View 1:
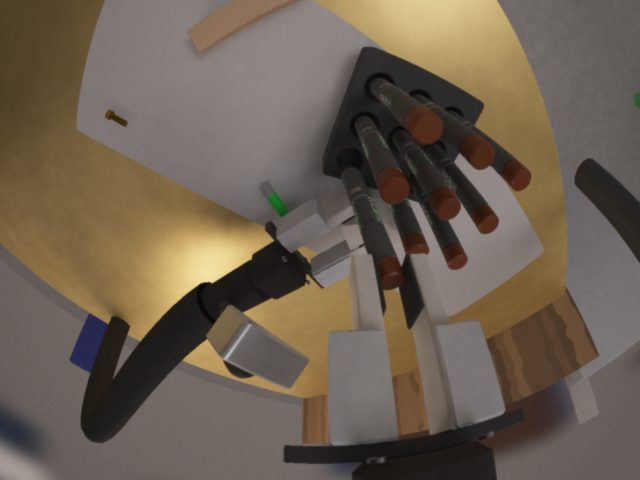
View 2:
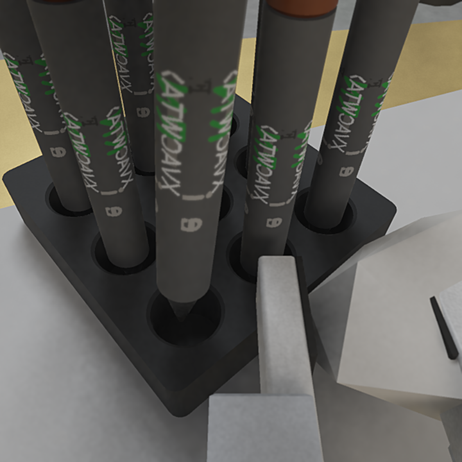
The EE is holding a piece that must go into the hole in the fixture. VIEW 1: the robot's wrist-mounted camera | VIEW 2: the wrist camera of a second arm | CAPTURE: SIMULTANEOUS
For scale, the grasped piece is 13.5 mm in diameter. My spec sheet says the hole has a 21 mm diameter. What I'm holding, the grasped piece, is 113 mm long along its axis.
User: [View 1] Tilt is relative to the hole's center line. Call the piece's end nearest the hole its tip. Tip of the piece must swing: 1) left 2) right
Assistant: 2
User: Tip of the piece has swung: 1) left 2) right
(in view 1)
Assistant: 1
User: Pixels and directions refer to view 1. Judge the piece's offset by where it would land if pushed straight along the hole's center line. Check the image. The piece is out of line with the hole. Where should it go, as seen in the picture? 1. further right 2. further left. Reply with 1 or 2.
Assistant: 1
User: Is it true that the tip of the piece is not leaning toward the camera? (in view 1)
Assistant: No
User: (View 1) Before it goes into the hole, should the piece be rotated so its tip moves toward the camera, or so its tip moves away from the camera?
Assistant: It should be rotated so its tip moves away from the camera.
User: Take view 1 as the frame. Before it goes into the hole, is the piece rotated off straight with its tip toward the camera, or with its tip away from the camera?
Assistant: It's rotated with its tip toward the camera.
